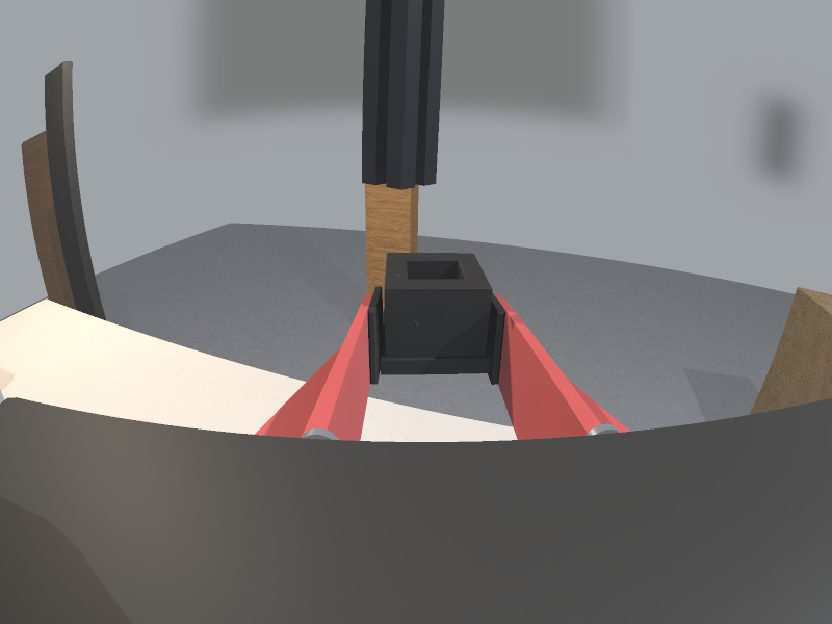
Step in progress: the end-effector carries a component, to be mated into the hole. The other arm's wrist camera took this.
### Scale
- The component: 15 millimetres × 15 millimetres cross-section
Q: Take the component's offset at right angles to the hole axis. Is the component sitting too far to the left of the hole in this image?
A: Yes
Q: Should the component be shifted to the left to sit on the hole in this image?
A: No
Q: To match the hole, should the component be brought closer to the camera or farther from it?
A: Closer
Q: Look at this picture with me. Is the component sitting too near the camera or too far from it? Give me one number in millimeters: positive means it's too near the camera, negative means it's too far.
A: -6 mm
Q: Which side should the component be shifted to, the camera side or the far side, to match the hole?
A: The camera side, 6 mm.
